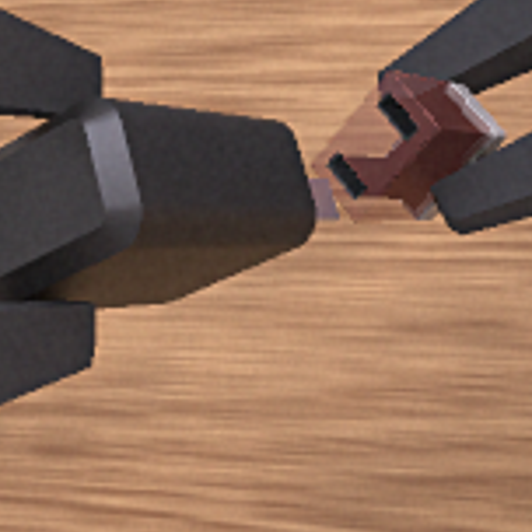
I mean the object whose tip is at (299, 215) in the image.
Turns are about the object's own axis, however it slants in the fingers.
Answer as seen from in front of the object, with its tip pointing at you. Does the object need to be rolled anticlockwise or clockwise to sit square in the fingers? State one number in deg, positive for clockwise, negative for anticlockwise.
-21.0
